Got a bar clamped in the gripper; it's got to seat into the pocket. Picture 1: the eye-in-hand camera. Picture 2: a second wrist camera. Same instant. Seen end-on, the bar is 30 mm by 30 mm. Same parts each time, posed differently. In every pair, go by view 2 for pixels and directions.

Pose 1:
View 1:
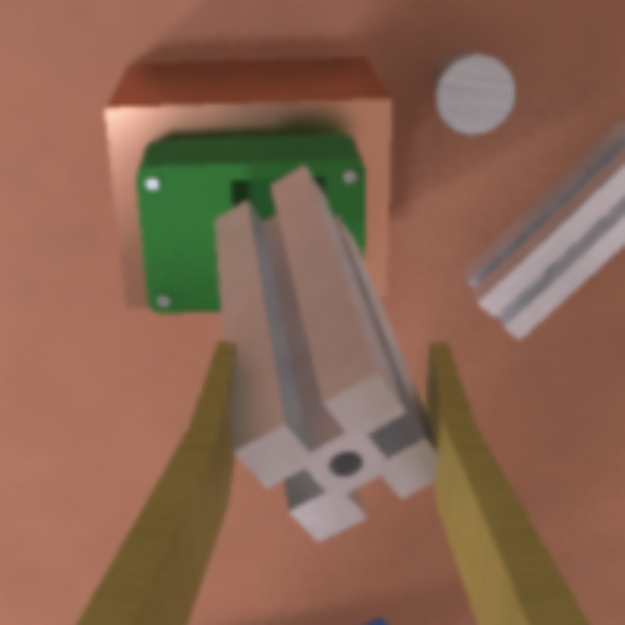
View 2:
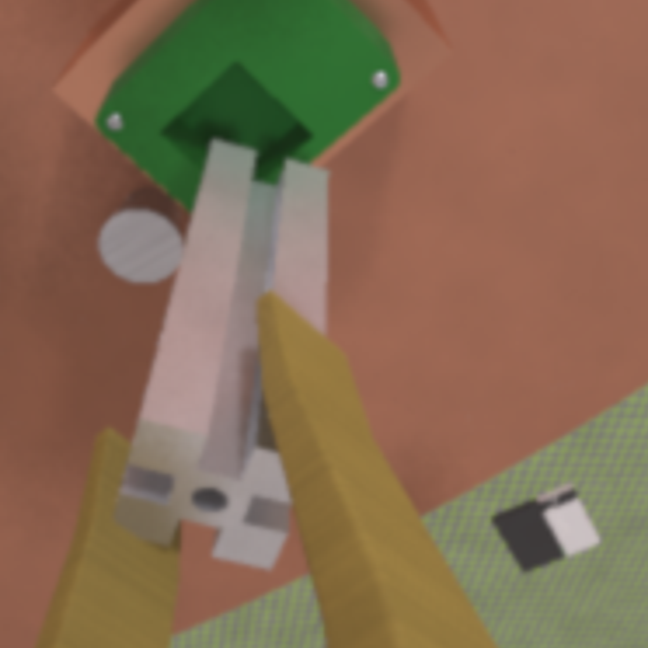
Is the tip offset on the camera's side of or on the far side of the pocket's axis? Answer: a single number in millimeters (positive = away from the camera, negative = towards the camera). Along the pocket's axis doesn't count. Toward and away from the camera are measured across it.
6.9
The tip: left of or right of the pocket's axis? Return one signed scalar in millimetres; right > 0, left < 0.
7.1
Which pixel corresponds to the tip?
[255, 204]

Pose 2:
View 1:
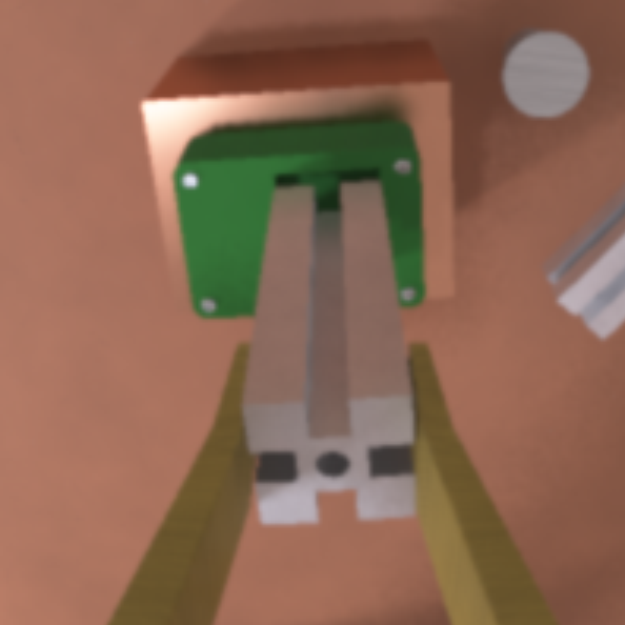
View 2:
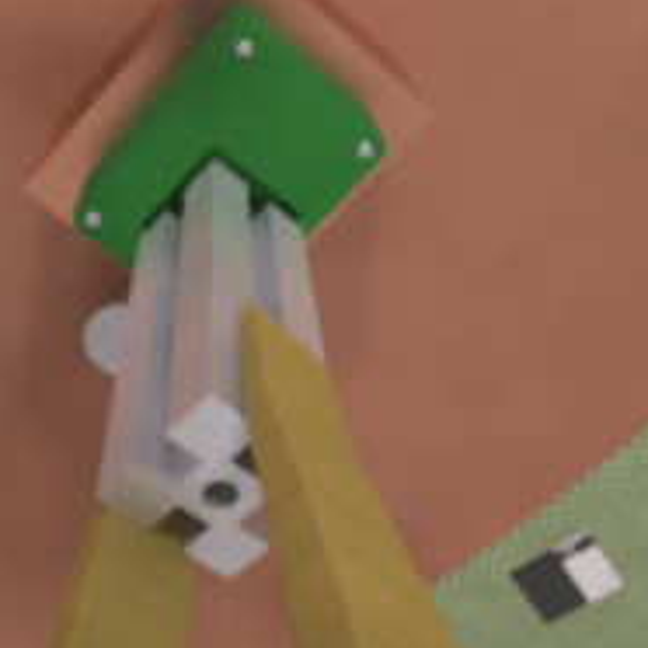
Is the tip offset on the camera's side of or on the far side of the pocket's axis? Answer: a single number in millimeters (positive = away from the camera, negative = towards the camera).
-0.1
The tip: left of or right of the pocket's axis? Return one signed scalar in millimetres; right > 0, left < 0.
-0.3
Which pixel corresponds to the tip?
[220, 233]

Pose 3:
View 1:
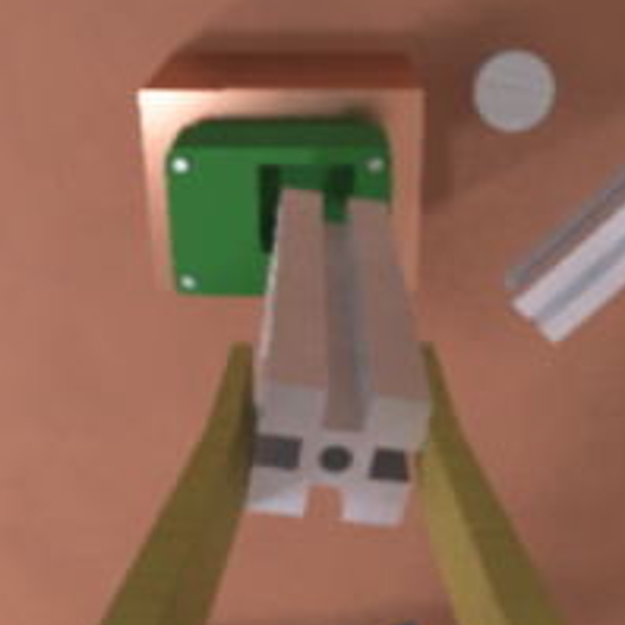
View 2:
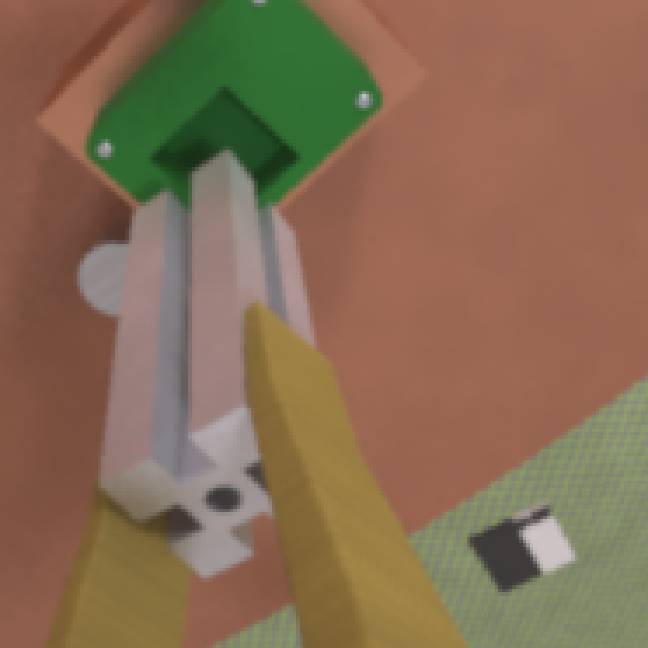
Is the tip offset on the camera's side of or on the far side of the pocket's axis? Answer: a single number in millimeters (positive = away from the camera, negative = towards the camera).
6.0
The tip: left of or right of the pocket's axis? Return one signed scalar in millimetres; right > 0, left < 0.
-3.1
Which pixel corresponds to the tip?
[214, 222]

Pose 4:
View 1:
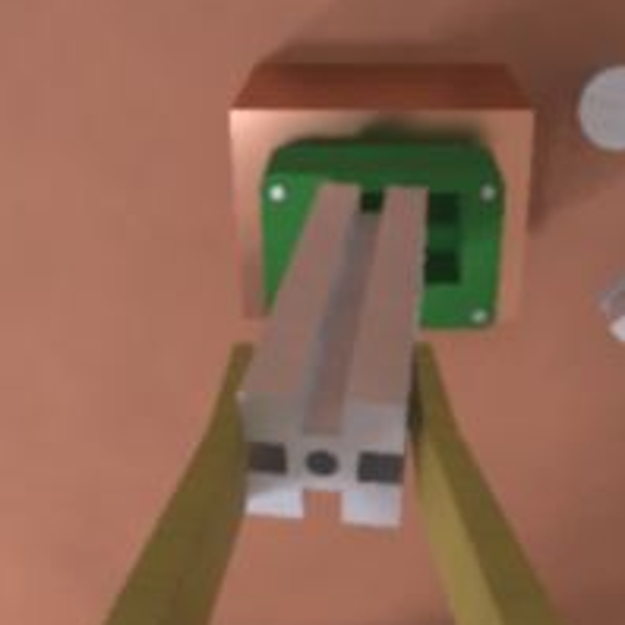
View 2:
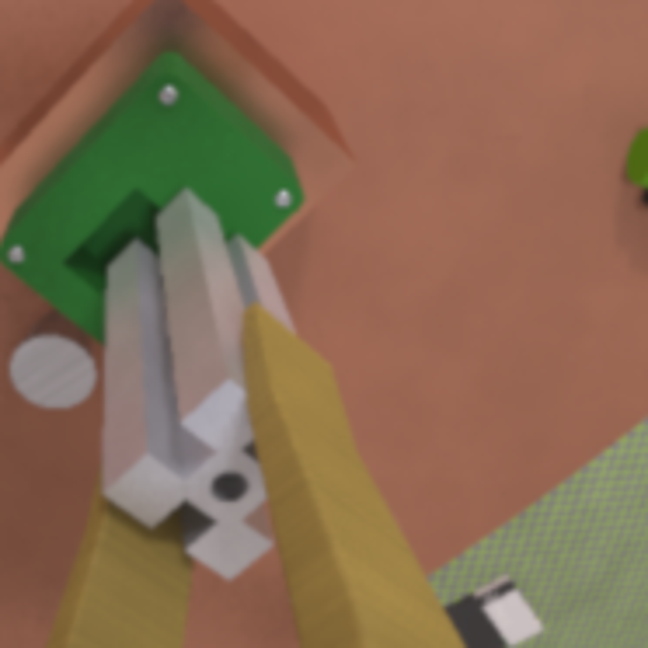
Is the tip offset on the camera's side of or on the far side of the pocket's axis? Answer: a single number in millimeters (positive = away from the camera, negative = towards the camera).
-4.7
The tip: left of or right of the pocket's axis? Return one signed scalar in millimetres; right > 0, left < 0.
12.8
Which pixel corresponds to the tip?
[187, 264]
